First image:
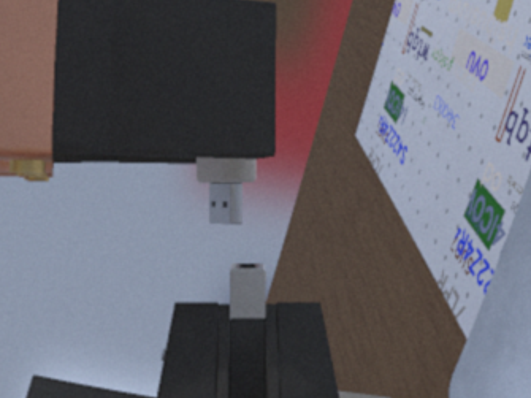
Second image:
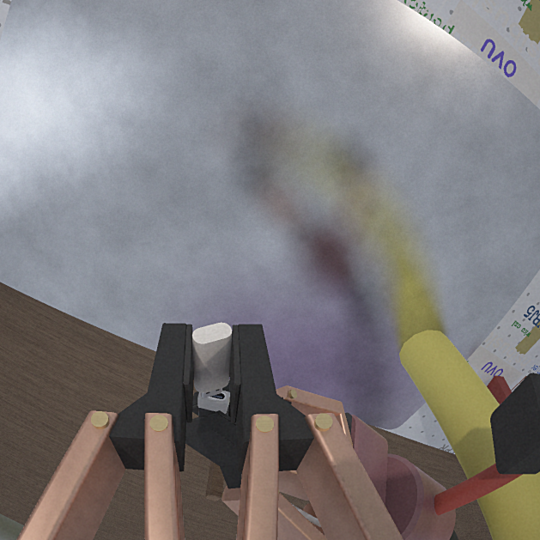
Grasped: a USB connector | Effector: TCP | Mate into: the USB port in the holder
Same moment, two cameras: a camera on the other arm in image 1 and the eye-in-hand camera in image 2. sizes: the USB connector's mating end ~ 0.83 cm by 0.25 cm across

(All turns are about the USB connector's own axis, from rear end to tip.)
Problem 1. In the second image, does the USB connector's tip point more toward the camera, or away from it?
Away
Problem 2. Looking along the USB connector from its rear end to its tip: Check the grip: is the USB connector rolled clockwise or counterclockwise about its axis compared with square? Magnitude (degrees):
Counterclockwise, 20°
